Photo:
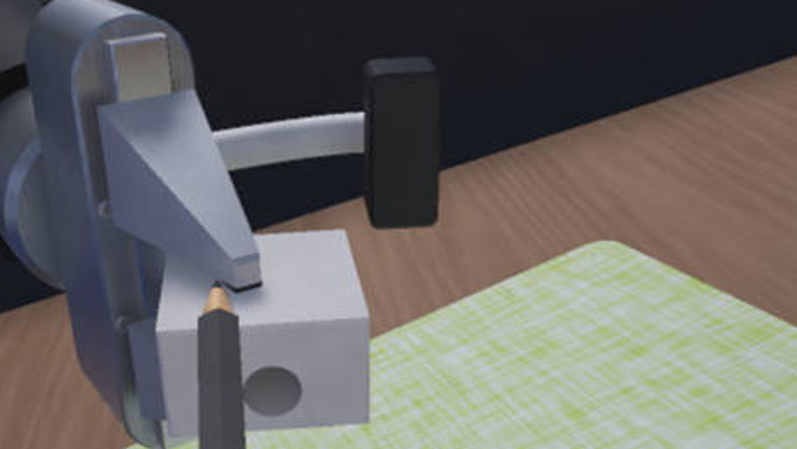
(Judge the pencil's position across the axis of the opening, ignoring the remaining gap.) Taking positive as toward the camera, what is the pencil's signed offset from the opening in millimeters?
+26.2 mm

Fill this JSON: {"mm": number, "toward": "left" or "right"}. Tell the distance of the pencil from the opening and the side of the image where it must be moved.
{"mm": 10.6, "toward": "right"}

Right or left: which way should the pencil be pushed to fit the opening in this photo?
It should be pushed to the right.

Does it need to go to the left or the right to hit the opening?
right

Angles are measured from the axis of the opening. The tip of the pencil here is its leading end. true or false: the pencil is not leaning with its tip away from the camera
true

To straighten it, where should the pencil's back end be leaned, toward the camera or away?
It should be leaned toward the camera.
